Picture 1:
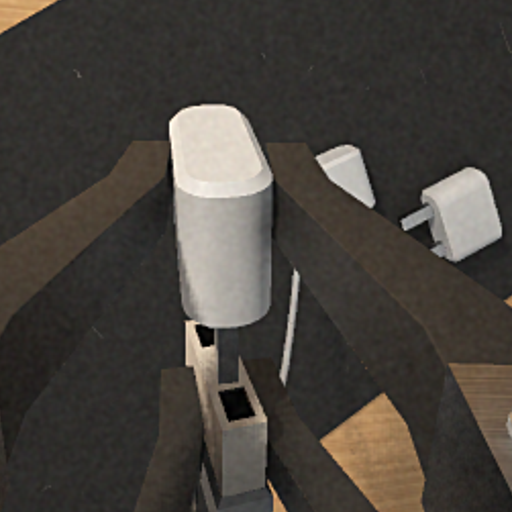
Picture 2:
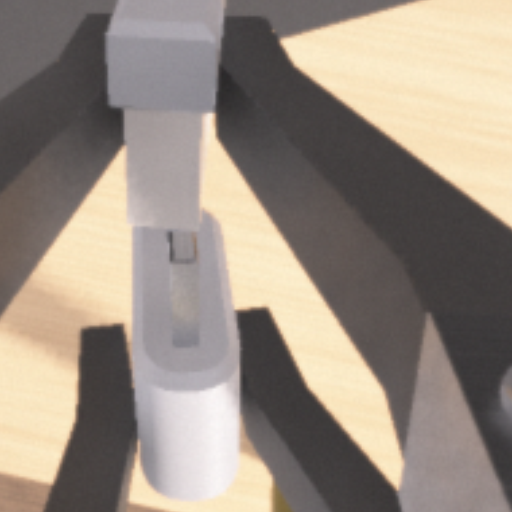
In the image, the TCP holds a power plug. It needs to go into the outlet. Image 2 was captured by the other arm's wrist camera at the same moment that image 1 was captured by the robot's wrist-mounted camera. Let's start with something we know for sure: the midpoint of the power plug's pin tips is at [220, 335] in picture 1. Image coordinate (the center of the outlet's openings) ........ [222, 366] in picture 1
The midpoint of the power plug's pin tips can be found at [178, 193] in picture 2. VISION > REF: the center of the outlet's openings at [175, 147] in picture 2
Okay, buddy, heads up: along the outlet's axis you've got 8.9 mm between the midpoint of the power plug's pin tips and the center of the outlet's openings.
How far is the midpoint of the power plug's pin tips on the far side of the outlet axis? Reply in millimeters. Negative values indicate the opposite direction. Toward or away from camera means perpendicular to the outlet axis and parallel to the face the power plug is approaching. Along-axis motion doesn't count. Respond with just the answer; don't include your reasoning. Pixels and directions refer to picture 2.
-0.1
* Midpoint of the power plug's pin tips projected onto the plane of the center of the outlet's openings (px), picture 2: [179, 148]
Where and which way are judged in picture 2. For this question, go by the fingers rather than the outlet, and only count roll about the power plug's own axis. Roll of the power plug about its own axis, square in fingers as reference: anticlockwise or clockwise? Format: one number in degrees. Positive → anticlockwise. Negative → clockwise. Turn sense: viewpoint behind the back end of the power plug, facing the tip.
7.2
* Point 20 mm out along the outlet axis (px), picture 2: [175, 245]
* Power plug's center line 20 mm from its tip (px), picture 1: [218, 260]
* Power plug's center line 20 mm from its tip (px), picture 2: [181, 286]
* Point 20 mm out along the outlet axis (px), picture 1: [222, 293]
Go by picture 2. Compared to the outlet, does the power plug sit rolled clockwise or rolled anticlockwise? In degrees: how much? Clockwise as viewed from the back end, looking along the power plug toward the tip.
9.0° clockwise
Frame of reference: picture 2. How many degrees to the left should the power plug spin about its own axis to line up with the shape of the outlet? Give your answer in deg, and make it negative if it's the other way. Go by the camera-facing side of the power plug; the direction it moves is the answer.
9.0
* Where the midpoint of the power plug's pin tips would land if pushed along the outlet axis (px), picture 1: [220, 366]
